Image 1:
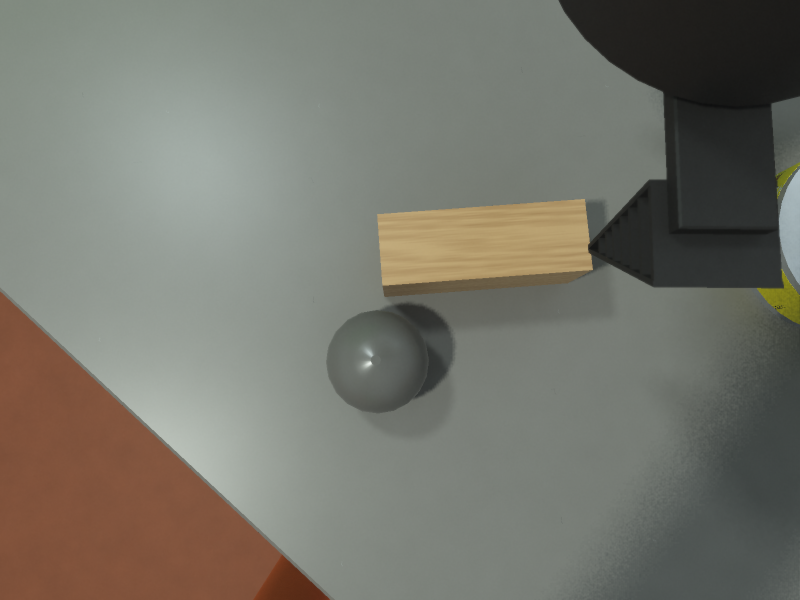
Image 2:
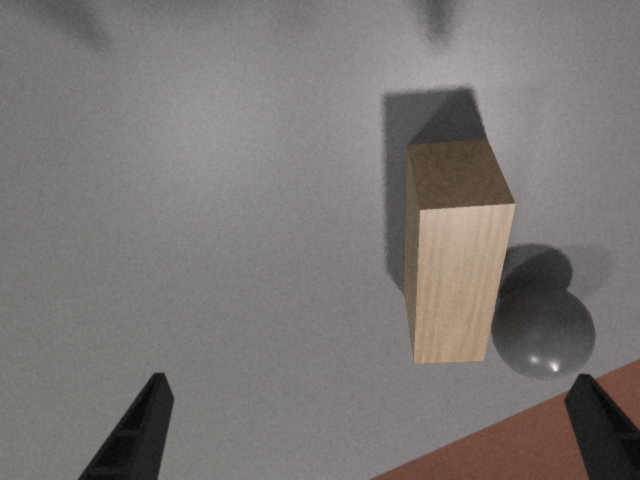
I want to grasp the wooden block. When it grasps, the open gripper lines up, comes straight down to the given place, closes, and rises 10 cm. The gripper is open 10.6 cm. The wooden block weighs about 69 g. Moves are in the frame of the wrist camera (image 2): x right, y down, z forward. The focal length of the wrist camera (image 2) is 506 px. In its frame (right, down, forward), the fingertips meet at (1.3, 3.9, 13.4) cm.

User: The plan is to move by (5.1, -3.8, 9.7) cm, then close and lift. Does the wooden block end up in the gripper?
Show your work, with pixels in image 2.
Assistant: Open fingertips: (344, 241) and (577, 240)
Their height above the table: 0.2 cm
Way in: clear.
The fingers overlap it by 3.8 cm from their tips.
Width at the pads: 3.2 cm
Once gripped, the pads press on it head-on.
Weight: about 69 g
Center of mass: (447, 260), 0.6 cm horizontally from the middle of where it's gripped
The pads can hold that.
Answer: Yes

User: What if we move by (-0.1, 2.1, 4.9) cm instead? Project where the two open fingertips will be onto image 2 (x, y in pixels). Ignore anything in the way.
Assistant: (207, 403) and (500, 405)

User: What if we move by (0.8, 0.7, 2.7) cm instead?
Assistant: (220, 384) and (555, 385)
